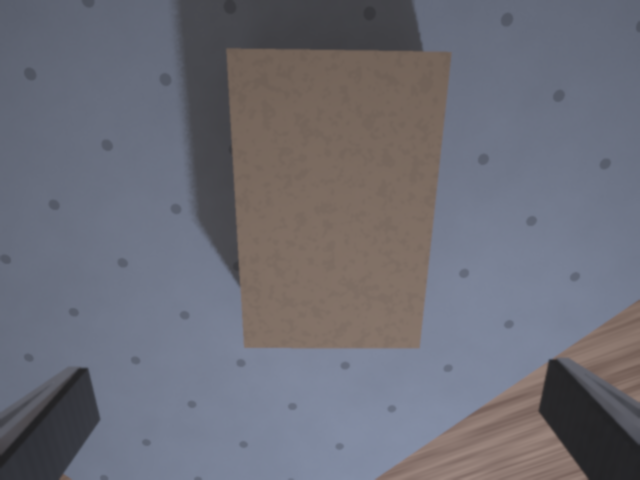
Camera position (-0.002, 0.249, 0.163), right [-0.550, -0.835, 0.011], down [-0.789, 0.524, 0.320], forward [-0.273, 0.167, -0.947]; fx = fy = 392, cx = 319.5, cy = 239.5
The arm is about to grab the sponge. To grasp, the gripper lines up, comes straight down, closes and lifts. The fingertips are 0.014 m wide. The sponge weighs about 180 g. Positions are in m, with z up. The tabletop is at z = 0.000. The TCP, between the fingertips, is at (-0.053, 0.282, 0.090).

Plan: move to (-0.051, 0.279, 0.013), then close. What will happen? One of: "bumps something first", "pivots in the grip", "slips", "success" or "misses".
success

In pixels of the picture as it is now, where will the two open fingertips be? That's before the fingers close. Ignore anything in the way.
(199, 257) and (444, 253)
